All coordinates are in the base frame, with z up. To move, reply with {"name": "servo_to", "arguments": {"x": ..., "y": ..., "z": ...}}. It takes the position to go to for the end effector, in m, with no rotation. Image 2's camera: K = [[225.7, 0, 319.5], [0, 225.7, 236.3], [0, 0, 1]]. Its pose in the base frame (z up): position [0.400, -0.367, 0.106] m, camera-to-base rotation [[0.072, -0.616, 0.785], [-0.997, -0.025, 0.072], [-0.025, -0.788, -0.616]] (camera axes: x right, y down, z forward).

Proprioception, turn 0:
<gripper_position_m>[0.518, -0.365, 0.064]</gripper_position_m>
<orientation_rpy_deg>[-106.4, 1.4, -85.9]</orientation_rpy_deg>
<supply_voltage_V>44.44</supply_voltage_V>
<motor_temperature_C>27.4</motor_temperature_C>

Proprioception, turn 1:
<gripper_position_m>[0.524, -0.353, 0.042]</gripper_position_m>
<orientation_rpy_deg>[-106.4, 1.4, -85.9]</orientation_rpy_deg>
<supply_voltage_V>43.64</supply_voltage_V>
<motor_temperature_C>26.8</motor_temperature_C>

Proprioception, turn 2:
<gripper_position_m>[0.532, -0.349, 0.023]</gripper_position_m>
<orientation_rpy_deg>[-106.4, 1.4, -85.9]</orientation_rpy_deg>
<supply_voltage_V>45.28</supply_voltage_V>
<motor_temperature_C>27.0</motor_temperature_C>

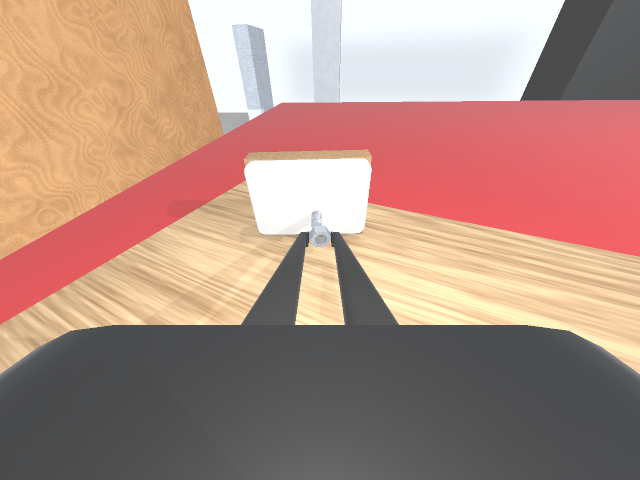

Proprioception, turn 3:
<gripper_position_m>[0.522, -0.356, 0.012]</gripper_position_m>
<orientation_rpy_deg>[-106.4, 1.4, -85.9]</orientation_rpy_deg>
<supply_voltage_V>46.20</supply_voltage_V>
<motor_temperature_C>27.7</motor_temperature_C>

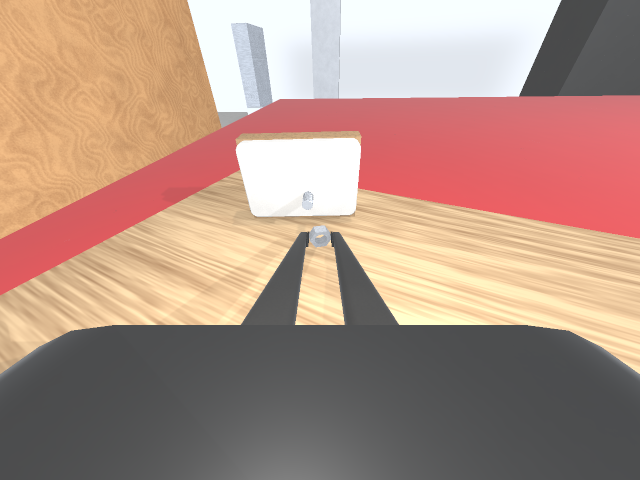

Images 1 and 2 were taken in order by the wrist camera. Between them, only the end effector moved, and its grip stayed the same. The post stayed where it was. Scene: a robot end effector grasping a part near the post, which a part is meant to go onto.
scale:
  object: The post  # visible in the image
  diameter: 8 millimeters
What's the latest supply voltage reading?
46.20 V
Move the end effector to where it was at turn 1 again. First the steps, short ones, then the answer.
Now at [0.522, -0.356, 0.012]
Move by [0.002, 0.003, 0.030]
x: 0.522 + 0.002 = 0.524
y: -0.356 + 0.003 = -0.353
z: 0.012 + 0.030 = 0.042
So: {"name": "servo_to", "arguments": {"x": 0.524, "y": -0.353, "z": 0.042}}
